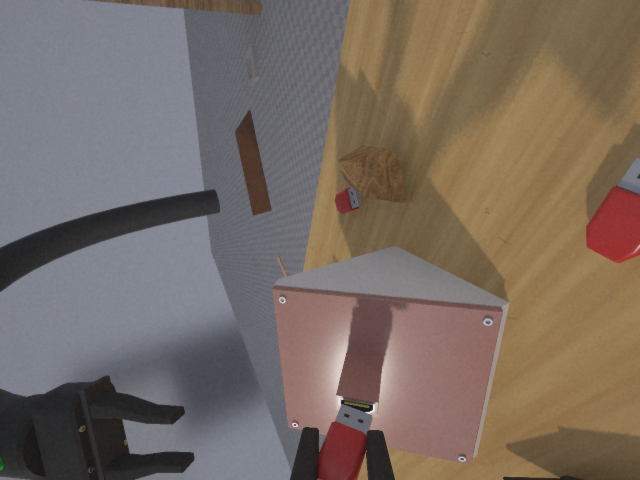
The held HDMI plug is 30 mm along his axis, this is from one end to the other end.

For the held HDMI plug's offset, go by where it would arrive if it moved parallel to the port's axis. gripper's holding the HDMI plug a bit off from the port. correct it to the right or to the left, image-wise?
to the left
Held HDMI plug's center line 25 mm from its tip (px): [335, 473]
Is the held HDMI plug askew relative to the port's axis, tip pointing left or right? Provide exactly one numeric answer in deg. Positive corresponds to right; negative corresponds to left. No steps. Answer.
10
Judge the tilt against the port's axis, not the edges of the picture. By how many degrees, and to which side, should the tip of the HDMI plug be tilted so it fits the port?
10° to the left
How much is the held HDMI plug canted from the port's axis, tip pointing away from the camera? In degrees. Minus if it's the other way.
-13
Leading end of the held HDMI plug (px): [357, 411]
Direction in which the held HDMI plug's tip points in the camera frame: [0.41, -0.53, 0.74]
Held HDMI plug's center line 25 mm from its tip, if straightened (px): [347, 470]
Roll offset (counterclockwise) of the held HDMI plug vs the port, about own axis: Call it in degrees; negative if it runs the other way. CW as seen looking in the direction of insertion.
0
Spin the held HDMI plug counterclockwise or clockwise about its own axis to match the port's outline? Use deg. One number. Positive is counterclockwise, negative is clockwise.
0
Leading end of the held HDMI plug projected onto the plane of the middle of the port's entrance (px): [358, 406]
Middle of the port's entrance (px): [356, 406]
